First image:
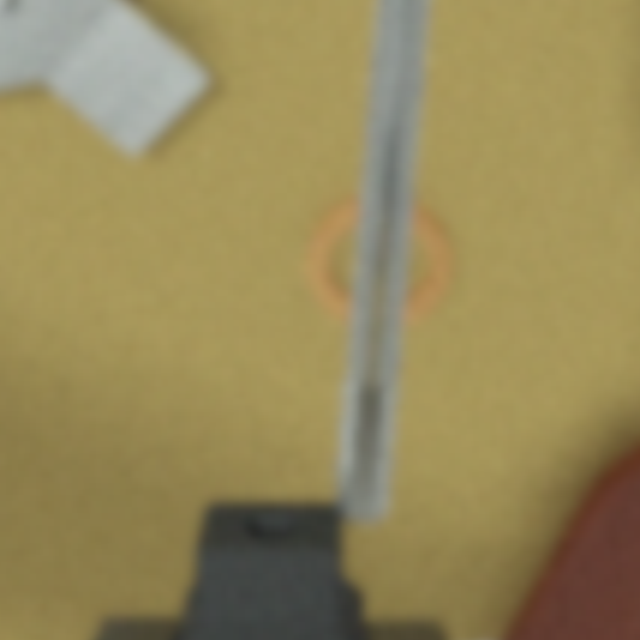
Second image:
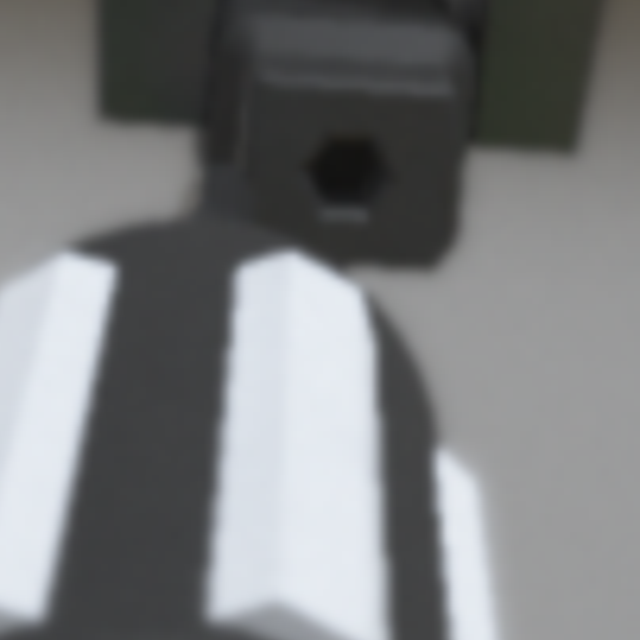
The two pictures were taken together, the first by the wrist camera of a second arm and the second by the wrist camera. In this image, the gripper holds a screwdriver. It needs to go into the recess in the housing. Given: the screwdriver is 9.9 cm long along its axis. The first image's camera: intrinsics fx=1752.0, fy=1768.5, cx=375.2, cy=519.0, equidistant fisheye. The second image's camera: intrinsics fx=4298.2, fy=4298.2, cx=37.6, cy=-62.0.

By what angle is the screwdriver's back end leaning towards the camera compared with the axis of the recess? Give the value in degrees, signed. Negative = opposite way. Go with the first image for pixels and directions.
1
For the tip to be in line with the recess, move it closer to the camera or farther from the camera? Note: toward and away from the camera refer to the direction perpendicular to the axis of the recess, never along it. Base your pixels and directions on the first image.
closer
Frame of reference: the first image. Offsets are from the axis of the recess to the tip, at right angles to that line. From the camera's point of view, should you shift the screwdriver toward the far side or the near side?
The near side
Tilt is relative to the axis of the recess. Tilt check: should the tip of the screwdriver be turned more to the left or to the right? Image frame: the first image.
right
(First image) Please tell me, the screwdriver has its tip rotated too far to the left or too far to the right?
Too far to the left.
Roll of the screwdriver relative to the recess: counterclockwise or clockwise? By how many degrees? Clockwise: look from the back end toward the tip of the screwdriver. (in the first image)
2° clockwise
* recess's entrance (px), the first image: (271, 524)
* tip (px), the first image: (360, 515)
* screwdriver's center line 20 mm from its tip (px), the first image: (384, 232)
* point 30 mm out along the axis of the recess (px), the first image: (270, 83)
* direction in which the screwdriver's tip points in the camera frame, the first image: [-0.08, 0.92, 0.39]
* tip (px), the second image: (218, 195)
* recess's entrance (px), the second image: (347, 176)
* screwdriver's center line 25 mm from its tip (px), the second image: (204, 320)
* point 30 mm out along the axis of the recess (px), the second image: (396, 347)
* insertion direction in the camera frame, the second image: [0.00, -0.18, 0.98]
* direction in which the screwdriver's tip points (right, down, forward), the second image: [0.07, -0.15, 0.99]
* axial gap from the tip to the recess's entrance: 0 mm
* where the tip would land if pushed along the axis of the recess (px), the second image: (218, 194)
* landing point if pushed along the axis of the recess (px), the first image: (360, 517)
